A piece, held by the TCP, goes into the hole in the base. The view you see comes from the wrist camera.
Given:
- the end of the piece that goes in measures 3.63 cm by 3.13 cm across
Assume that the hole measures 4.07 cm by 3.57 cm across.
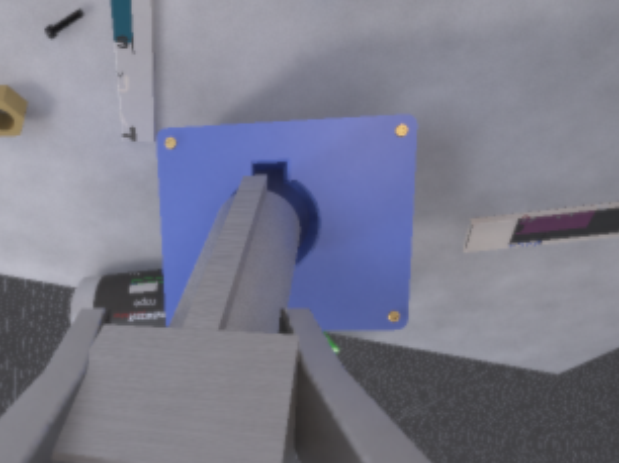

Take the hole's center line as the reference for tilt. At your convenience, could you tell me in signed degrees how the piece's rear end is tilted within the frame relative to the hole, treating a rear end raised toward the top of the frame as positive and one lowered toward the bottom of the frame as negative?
-24°
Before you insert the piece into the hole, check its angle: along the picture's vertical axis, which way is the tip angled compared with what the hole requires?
Up
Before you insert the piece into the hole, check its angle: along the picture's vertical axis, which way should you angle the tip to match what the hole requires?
Down
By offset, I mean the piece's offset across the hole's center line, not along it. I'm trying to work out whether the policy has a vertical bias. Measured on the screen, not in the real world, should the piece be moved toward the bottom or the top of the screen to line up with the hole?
Top
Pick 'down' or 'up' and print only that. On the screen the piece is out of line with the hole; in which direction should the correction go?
up
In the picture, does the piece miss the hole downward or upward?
It misses downward in the picture.
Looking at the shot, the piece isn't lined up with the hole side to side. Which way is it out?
Left
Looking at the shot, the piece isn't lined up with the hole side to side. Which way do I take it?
Right
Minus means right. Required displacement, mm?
-5.1 mm
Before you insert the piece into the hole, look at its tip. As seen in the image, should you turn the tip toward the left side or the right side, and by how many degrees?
The left side, 6 degrees
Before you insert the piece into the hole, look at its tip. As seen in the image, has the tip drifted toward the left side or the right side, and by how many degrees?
The right side, 6 degrees
